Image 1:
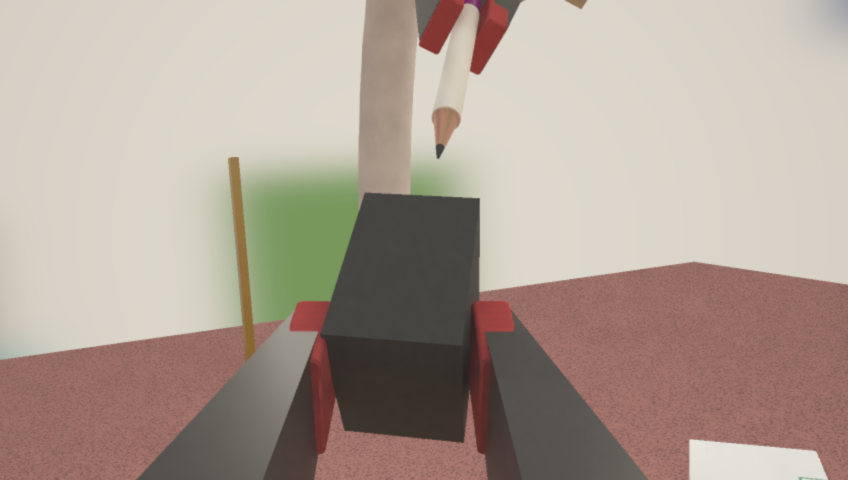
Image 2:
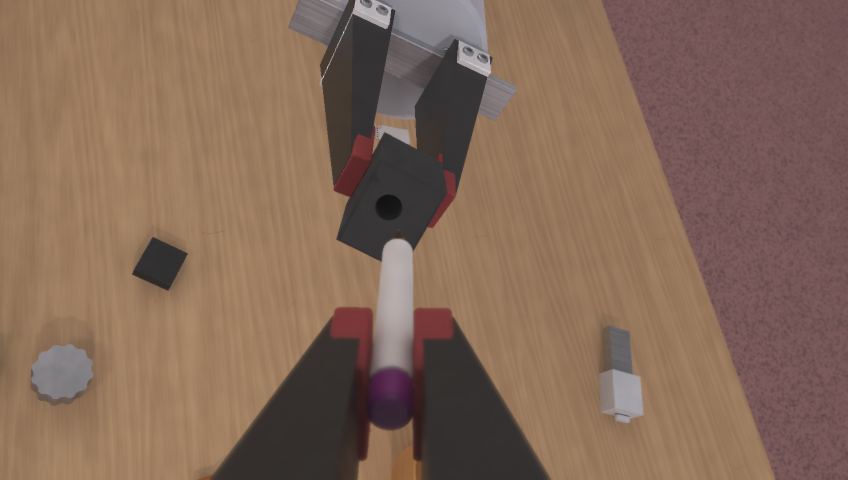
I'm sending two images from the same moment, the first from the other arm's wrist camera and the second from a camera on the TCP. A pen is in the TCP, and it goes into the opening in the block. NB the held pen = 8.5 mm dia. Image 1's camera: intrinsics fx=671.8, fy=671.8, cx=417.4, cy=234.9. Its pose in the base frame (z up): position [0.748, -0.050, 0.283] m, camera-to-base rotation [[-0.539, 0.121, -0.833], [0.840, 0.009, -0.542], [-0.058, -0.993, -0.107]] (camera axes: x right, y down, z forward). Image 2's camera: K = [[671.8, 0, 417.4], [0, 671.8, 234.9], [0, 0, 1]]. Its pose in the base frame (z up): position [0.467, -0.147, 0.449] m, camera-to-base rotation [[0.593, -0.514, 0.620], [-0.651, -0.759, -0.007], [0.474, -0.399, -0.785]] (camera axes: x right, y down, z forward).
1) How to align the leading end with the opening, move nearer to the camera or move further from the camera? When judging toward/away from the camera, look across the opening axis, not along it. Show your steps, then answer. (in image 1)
Image 1: leading end at (438, 157), opening at (435, 236)
Image 2: leading end at (398, 229), opening at (388, 207)
Let g be the gap along the axis, d the offset away from image 1's camera, and s the offset to the right in image 1
s ≈ -3.3 mm
In image 1 it looks 20.9 mm out along the axis: 0.7 g - 0.72 d - 0.01 s = 20.9
In image 2 it looks 6.6 mm out along the axis: 0.32 g + 0.93 d - 0.19 s = 6.6
Solving: g = 26.9 mm, d = -2.8 mm
So: further
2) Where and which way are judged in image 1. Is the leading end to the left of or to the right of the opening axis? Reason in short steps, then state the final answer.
Leading end at (438, 157), opening at (435, 236)
Gap along the axis ≈ 27.0 mm
Pushed straight in, it lands at (423, 225)
Its miss has a component of 13.6 px to the left
Scale that way ≈ 4.17 px/mm
Offset = 13.6 / 4.17 = 3.3 mm
So: left
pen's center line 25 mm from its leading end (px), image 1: (448, 106)
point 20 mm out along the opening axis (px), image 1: (445, 184)
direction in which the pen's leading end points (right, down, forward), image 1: [-0.15, 0.68, -0.71]
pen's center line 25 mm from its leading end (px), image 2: (397, 261)
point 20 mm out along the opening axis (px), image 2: (386, 227)
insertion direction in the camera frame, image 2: [-0.01, -0.36, 0.93]
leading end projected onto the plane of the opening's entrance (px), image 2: (400, 202)
